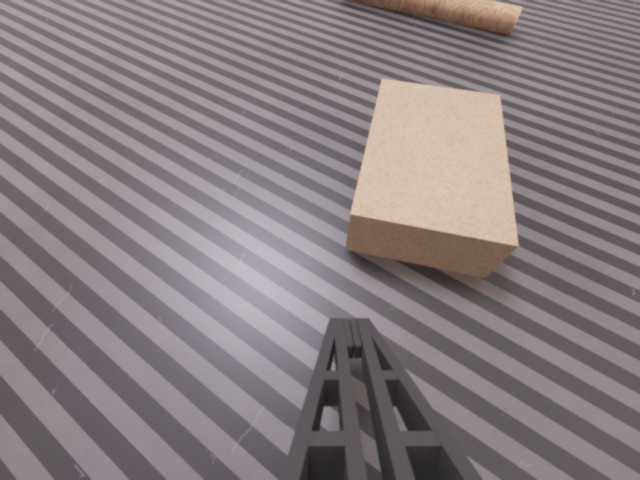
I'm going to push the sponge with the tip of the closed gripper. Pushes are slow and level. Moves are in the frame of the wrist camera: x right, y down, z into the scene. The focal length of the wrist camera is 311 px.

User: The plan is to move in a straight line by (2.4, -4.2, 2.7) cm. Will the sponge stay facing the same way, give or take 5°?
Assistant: Yes.

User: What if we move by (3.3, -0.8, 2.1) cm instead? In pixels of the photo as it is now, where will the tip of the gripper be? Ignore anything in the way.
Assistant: (427, 290)

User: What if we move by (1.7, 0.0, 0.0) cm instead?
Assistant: (401, 324)
